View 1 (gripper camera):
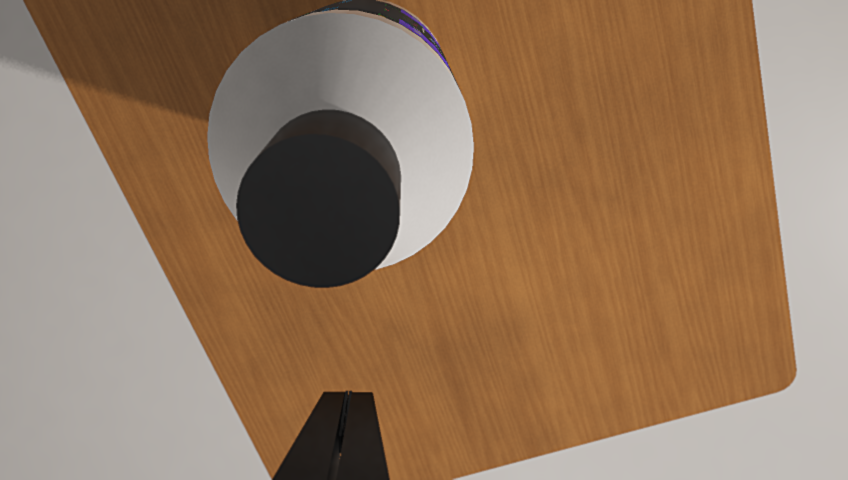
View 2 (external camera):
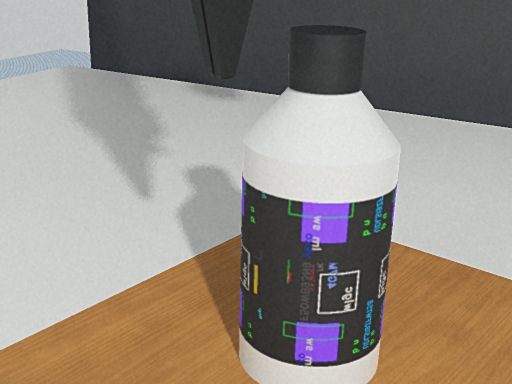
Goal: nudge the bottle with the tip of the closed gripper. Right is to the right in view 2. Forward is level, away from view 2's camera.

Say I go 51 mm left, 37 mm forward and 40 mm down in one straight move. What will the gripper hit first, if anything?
Nothing
